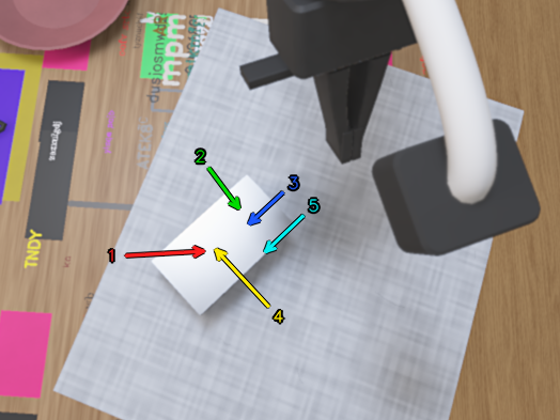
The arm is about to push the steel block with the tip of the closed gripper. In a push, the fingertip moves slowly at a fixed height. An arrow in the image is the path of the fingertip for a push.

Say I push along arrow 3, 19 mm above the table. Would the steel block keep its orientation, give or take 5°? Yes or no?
Yes
